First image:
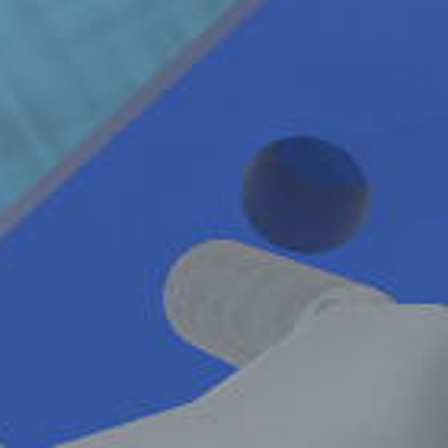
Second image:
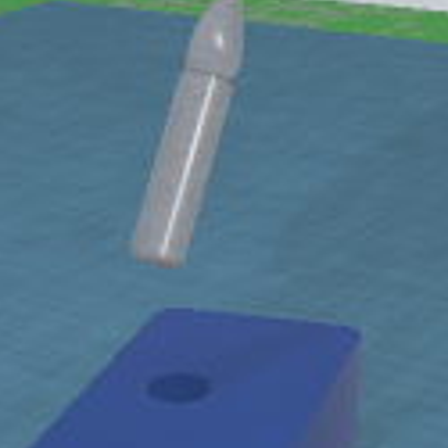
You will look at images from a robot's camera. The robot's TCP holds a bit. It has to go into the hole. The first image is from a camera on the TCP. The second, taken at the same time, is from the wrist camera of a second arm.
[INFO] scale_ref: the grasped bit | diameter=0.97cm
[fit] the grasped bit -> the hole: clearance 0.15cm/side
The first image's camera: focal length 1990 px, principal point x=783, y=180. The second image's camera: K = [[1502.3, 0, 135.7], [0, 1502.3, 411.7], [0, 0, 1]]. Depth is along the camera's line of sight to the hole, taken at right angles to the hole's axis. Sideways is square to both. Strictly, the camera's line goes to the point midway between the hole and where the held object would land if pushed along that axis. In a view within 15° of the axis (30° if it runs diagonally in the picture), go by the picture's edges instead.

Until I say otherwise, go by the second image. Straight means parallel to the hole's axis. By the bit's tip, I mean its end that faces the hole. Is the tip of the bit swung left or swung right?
It's swung left.

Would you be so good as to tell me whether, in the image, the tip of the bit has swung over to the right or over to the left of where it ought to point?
It has swung 18° over to the left.

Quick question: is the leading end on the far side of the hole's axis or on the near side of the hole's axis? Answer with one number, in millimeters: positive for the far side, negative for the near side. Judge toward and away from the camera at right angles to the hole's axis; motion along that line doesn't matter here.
-1

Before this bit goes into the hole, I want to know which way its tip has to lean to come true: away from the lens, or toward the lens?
Away from the lens
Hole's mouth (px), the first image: x=304, y=195
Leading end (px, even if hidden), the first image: x=216, y=293
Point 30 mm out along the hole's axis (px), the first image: x=251, y=324
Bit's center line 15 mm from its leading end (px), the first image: x=271, y=316
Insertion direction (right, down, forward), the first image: [-0.07, -0.36, 0.93]
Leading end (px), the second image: x=154, y=262
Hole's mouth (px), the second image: x=179, y=387
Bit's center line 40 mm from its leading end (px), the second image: x=217, y=45
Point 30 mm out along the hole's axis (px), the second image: x=174, y=233
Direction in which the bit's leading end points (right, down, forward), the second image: [-0.28, 0.96, -0.01]
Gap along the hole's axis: 25 mm
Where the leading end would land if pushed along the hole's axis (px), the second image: x=159, y=390
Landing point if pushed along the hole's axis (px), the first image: x=264, y=189
